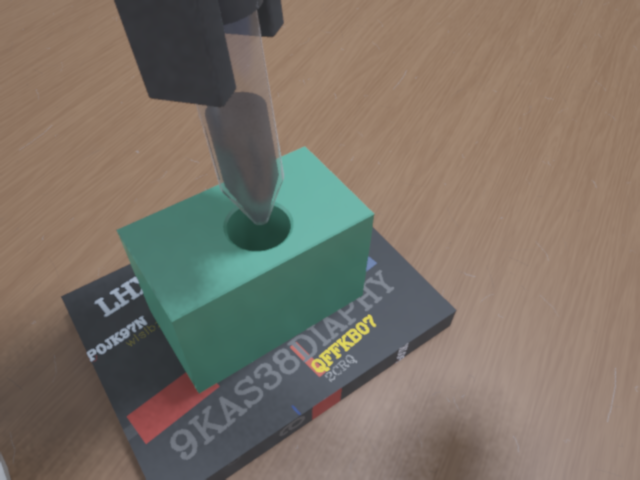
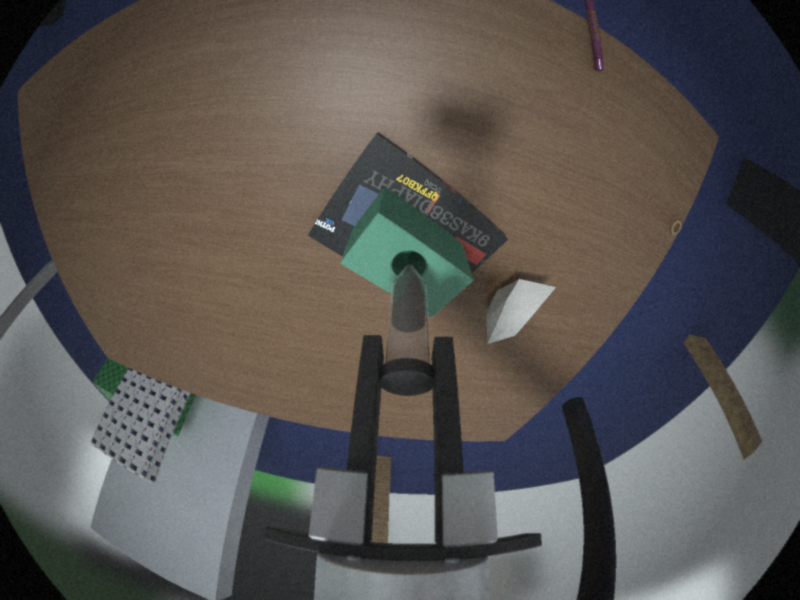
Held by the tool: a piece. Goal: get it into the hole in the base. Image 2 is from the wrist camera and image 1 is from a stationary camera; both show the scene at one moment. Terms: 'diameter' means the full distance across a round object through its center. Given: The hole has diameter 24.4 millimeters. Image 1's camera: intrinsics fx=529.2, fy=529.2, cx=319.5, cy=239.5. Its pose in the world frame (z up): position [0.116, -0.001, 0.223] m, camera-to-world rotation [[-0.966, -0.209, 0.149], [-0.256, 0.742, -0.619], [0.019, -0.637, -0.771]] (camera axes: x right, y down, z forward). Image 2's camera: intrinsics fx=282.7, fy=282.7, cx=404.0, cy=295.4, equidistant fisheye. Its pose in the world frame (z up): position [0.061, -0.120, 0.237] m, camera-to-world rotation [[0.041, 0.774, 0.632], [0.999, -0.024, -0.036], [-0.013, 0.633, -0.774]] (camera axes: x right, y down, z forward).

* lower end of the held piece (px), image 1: (260, 219)
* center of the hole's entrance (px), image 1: (258, 224)
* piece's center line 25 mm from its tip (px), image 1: (249, 167)
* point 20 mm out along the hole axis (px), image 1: (254, 186)
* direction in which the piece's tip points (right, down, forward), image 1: [0.07, 0.67, 0.74]
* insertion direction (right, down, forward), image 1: [-0.02, 0.64, 0.77]
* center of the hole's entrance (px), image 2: (408, 266)
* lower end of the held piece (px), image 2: (409, 267)
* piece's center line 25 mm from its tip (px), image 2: (408, 293)
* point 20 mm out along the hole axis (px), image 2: (408, 283)
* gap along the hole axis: 0.36 cm
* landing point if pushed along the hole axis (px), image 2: (409, 264)
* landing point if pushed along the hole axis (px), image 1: (261, 225)
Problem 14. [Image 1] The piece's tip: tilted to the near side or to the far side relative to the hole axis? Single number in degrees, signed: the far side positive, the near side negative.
-3
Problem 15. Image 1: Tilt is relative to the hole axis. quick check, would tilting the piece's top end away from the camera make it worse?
yes
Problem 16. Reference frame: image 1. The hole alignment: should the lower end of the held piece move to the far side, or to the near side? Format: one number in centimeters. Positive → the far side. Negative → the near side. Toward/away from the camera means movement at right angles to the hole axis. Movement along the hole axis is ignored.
0.08
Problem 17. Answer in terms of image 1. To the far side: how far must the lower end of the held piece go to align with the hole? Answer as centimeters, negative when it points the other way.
0.08
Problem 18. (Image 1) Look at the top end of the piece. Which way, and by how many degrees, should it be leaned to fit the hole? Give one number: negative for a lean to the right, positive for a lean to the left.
-5°
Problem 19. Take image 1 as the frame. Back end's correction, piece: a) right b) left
a
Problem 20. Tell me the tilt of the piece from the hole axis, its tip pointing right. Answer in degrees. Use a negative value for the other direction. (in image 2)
1
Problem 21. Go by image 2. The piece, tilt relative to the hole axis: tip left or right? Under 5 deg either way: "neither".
neither
